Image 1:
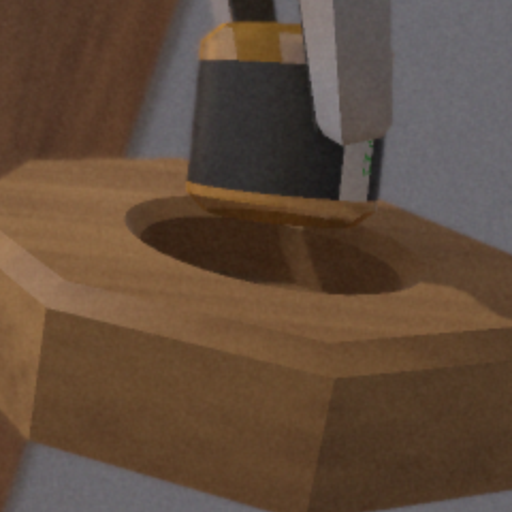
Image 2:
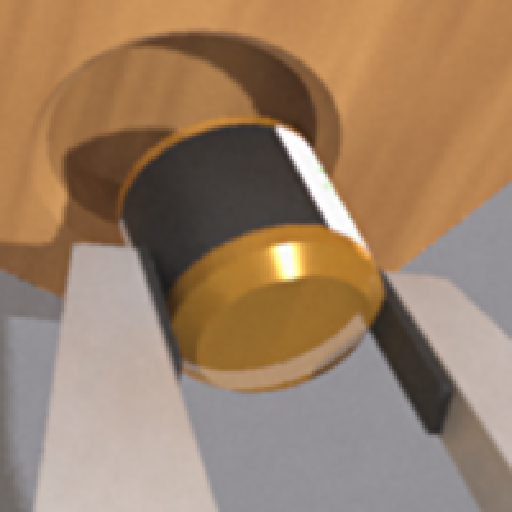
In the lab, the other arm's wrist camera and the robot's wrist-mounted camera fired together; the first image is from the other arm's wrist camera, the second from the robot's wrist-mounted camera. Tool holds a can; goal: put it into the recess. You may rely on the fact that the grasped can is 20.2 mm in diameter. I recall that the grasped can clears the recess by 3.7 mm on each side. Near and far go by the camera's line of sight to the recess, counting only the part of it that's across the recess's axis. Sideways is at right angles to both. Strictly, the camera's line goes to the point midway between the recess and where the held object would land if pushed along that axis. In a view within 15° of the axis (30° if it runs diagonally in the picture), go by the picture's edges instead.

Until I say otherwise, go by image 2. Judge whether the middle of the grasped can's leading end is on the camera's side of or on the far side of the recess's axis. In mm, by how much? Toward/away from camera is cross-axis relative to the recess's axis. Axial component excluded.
far side, 2 mm
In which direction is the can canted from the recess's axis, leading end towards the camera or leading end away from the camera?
towards
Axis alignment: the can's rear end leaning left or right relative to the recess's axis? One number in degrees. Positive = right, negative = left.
+11
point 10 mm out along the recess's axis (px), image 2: (194, 221)
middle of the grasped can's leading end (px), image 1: (277, 217)
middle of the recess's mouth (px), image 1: (270, 239)
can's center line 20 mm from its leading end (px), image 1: (295, 37)
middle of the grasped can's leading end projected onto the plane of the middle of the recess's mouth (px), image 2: (206, 165)
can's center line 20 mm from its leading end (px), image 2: (279, 328)
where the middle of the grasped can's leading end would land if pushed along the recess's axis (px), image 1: (274, 232)
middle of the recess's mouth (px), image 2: (182, 152)
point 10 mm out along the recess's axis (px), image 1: (286, 151)
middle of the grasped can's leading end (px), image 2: (208, 177)
